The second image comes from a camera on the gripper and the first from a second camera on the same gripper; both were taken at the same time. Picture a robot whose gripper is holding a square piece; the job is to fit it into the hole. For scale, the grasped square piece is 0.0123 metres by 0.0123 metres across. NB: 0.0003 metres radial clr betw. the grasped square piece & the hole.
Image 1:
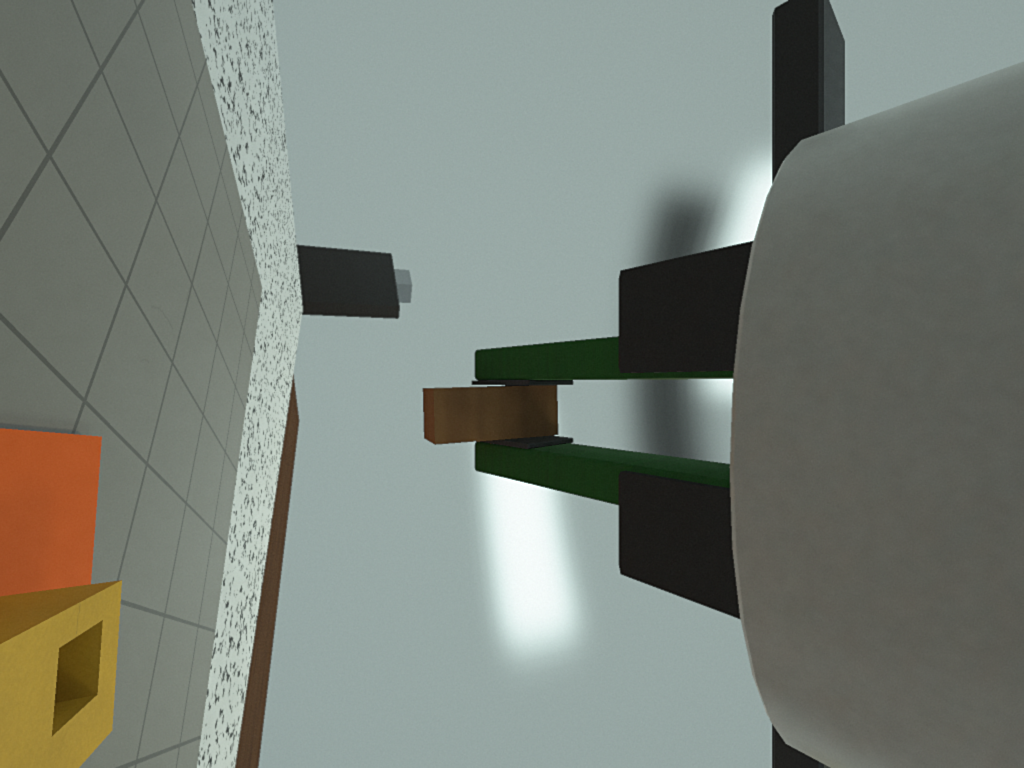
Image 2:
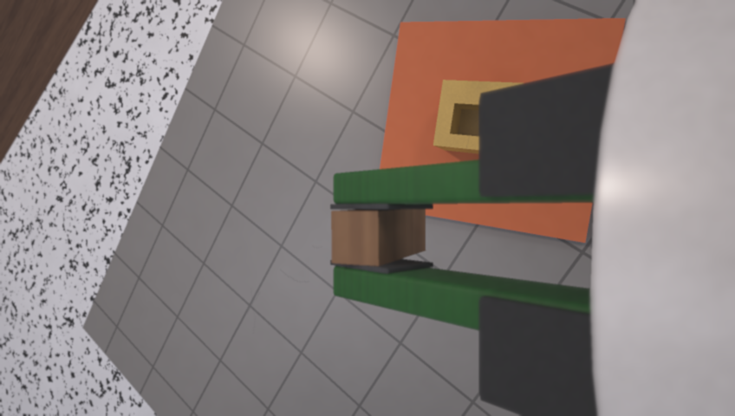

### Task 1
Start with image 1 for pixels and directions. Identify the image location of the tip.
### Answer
(428, 414)
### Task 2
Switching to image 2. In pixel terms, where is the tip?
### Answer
(405, 228)
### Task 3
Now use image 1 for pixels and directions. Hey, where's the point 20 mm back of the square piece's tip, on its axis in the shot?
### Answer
(508, 410)
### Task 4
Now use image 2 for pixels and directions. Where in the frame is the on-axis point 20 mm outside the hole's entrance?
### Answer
(455, 110)
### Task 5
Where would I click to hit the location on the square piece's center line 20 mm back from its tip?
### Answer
(375, 234)
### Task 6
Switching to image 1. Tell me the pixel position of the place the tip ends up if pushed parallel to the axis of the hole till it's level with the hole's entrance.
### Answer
(93, 426)
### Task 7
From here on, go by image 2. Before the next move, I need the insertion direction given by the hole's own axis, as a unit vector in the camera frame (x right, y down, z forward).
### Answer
[0.41, -0.01, 0.91]
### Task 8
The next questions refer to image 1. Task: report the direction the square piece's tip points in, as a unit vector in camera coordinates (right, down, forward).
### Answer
[-0.92, 0.02, -0.38]
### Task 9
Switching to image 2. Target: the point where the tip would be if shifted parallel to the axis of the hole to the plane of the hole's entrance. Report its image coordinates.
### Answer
(455, 221)
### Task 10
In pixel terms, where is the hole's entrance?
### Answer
(467, 119)
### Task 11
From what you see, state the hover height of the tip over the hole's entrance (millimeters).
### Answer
61.1
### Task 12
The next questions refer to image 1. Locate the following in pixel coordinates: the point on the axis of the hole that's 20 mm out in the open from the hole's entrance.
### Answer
(215, 647)
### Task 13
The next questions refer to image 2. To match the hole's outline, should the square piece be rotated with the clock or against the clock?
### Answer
with
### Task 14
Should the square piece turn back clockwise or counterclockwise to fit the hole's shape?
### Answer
clockwise
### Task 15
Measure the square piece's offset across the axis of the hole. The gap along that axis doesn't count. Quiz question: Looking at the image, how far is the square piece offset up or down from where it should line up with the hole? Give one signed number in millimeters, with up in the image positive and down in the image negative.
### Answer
-42.1 mm
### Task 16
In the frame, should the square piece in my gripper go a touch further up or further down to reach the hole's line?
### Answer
up
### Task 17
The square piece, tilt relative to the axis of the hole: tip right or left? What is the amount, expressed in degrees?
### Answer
3° right
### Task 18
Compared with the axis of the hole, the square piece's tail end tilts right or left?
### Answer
Left
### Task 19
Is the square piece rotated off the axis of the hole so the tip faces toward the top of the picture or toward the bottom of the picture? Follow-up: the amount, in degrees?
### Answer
1° up
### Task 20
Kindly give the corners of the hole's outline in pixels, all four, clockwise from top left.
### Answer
(454, 103), (485, 105), (480, 136), (449, 133)
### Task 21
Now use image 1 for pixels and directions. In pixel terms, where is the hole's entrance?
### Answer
(79, 672)
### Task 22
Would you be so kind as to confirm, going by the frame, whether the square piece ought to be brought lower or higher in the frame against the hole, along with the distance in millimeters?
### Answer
Lower, 41.9 mm
